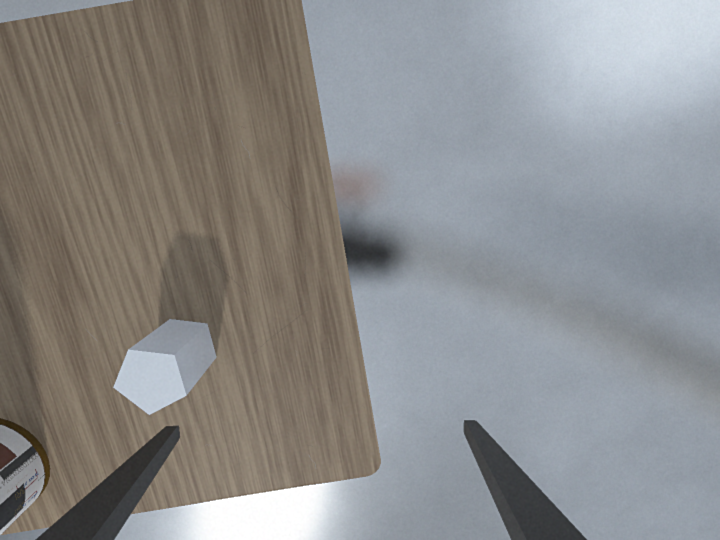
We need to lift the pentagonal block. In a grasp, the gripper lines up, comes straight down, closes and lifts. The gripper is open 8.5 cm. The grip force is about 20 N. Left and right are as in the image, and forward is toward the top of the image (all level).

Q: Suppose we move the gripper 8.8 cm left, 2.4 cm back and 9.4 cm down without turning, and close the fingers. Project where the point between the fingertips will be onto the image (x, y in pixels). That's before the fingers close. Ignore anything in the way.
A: (171, 366)

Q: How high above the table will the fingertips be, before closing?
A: 2.3 cm

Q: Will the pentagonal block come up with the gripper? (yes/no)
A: yes

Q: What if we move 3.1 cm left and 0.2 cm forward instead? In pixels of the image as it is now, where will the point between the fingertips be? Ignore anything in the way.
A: (217, 423)

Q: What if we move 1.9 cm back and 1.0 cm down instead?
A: (325, 461)
